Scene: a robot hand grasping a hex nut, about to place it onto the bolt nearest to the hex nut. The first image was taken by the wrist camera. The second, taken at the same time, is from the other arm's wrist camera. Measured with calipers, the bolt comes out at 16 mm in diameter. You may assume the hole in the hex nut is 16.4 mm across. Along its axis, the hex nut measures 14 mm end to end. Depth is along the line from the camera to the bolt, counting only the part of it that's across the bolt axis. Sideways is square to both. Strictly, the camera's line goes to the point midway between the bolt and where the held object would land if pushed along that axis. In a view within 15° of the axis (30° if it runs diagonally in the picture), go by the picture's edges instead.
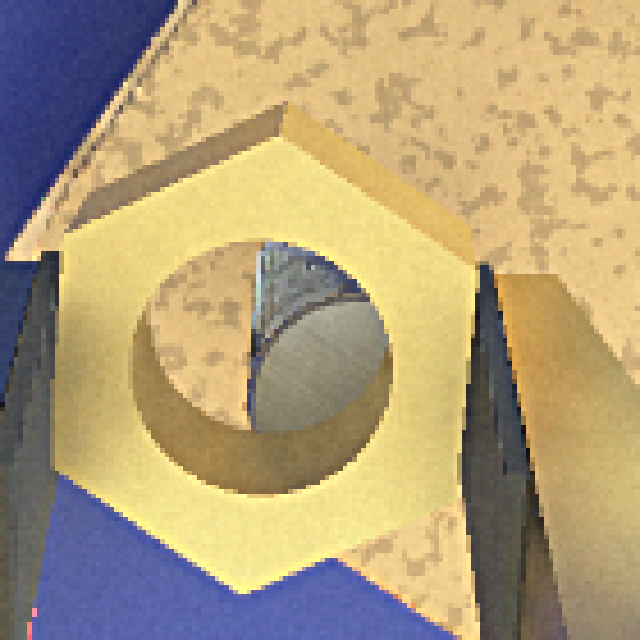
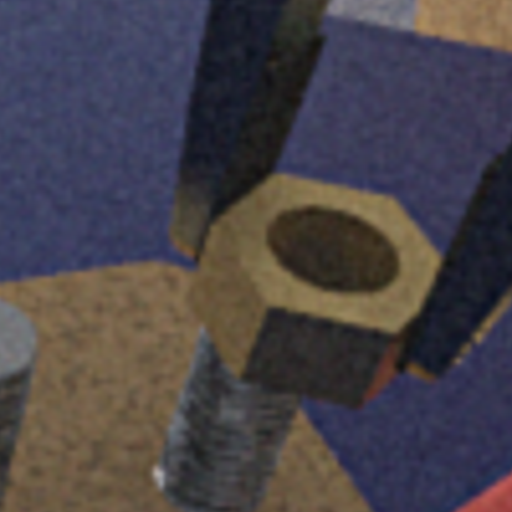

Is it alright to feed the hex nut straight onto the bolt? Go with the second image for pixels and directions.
Not yet. Move the hex nut 4.3 mm to the left and 7.7 mm away from the viewer. Then slide it straight on.
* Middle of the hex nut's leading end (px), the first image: (270, 315)
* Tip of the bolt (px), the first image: (359, 404)
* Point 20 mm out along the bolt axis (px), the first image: (366, 498)
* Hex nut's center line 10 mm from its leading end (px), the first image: (263, 354)
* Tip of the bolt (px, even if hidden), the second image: (279, 284)
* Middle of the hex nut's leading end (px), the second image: (300, 328)
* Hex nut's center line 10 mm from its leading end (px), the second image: (324, 270)
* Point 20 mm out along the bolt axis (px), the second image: (321, 165)
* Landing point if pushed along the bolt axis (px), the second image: (299, 331)
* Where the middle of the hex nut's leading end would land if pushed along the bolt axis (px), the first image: (270, 313)

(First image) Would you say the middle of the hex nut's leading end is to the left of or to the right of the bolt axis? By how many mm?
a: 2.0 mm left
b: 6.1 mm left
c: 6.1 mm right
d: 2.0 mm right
b

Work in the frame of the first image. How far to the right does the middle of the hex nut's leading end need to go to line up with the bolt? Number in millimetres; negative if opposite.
6.1

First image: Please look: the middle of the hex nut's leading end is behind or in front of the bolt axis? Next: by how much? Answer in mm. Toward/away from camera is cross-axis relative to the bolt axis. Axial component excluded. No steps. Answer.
6.4 mm in front

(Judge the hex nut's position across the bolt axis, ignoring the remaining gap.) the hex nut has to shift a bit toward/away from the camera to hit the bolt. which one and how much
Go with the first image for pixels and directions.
away, 6.4 mm
